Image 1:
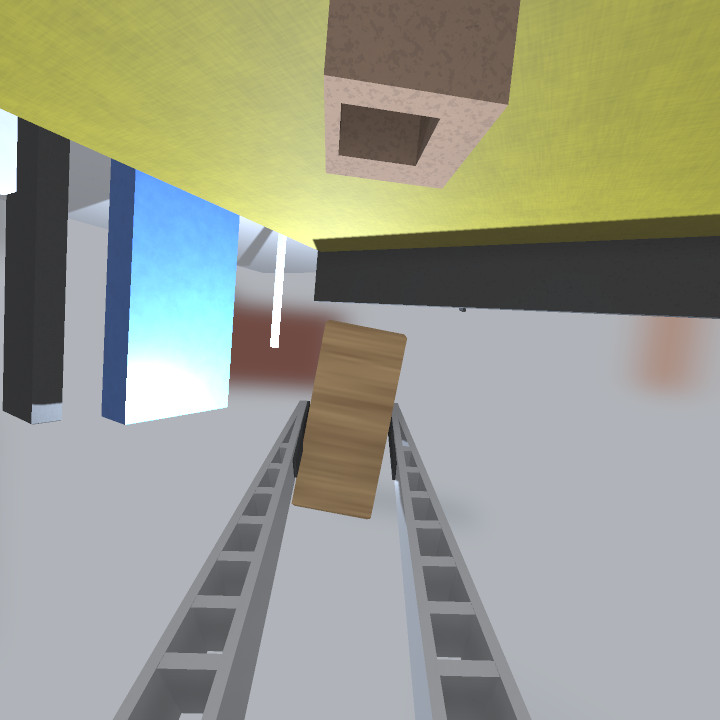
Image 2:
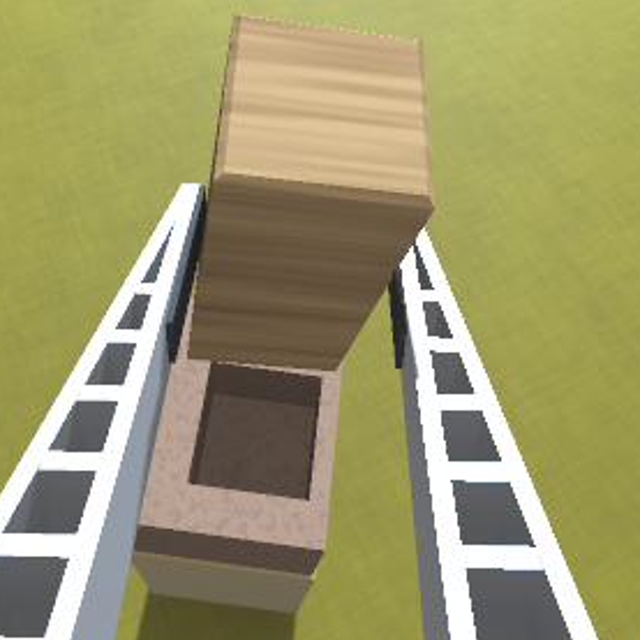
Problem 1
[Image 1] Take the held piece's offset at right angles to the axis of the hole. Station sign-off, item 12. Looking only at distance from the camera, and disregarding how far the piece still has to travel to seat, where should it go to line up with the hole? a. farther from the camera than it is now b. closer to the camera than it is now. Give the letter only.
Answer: b

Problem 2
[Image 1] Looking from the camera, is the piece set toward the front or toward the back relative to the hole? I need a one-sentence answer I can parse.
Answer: It is set toward the back.

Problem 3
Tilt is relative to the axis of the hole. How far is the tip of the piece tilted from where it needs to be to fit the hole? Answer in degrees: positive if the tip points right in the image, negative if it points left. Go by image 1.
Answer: +5.8°
